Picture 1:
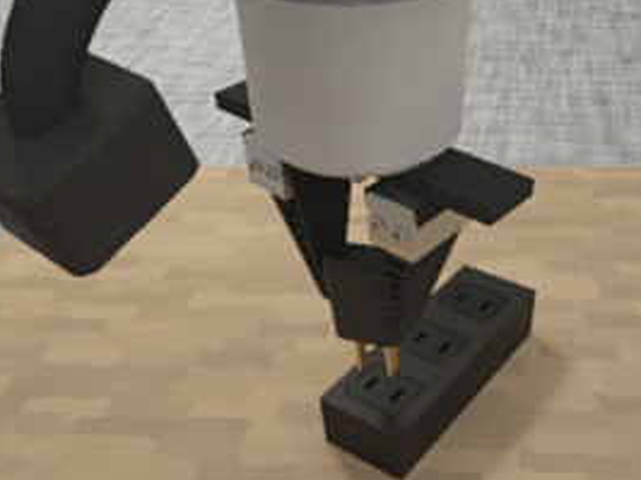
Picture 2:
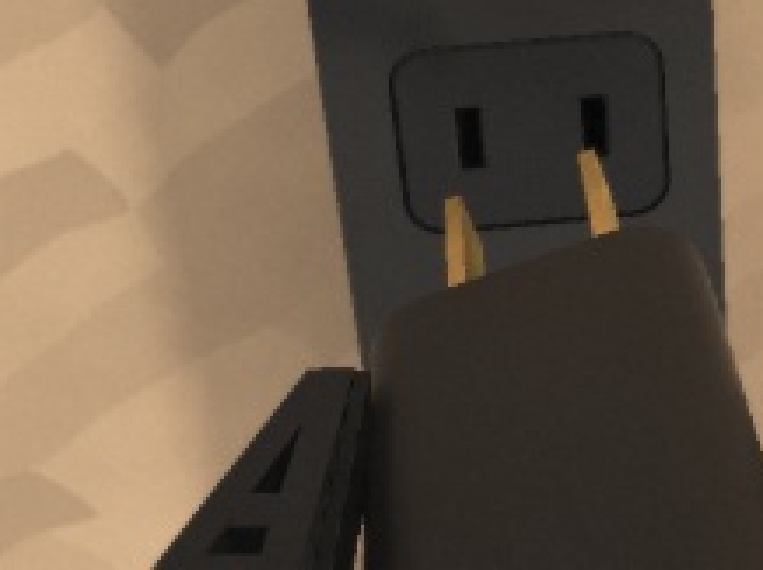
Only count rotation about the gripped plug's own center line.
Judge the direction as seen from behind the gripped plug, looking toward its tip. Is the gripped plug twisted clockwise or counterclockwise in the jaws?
counterclockwise
